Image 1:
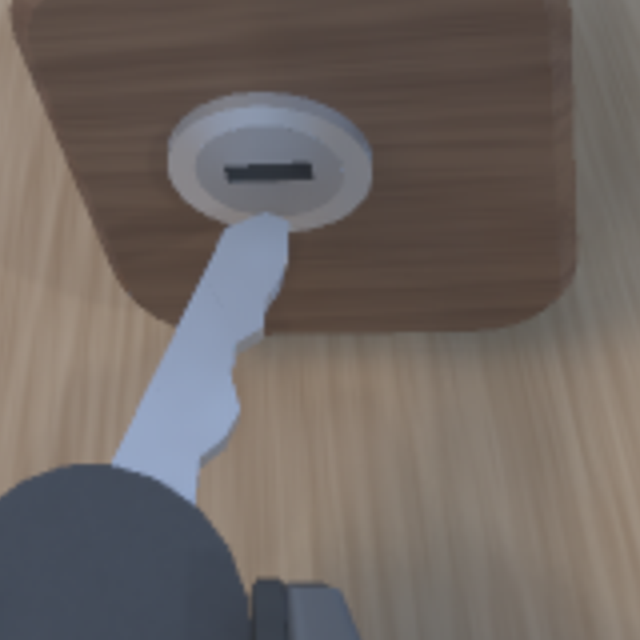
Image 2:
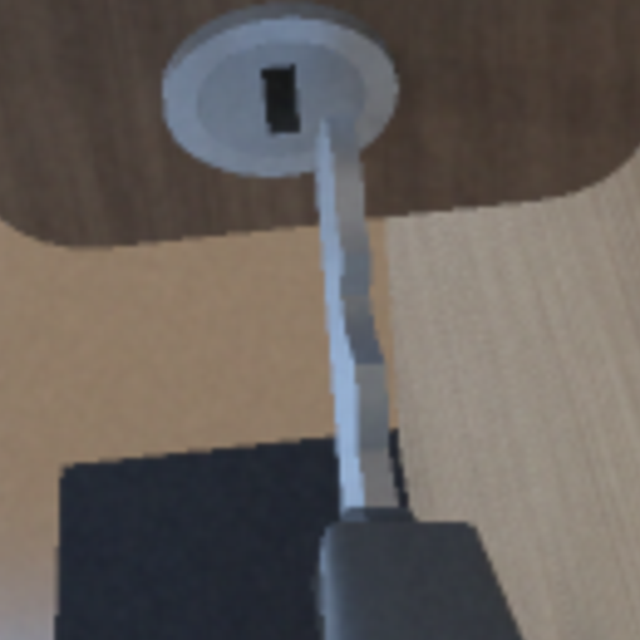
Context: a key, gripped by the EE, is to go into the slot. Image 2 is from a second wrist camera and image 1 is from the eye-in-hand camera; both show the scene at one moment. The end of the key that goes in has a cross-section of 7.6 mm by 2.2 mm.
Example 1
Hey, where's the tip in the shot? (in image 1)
(277, 223)
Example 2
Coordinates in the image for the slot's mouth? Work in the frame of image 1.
(268, 172)
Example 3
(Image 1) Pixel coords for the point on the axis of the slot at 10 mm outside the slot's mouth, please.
(263, 271)
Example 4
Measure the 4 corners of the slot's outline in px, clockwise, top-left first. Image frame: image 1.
(223, 165), (310, 161), (314, 179), (228, 183)
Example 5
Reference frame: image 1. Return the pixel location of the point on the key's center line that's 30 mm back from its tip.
(129, 548)
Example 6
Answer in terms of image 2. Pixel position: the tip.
(335, 121)
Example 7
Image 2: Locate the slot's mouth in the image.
(281, 100)
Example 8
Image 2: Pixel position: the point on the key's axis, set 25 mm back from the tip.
(370, 501)
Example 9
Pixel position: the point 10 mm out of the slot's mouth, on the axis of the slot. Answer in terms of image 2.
(294, 213)
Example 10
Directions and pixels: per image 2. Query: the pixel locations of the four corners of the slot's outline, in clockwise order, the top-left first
(261, 67), (294, 64), (300, 131), (268, 135)
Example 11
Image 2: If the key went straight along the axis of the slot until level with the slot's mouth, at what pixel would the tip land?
(331, 93)
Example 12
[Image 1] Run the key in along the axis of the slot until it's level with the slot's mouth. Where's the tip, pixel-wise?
(278, 198)
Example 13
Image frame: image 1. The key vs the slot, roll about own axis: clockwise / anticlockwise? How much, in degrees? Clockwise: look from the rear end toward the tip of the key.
clockwise, 12°
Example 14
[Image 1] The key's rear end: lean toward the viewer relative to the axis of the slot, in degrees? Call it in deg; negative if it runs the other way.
-1
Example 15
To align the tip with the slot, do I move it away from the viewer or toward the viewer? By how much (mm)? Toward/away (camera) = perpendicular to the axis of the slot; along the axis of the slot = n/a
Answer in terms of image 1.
toward, 3.9 mm
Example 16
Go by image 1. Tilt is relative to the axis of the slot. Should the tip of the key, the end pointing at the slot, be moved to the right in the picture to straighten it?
No
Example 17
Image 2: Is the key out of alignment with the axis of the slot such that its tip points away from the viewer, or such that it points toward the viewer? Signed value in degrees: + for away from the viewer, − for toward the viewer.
-19
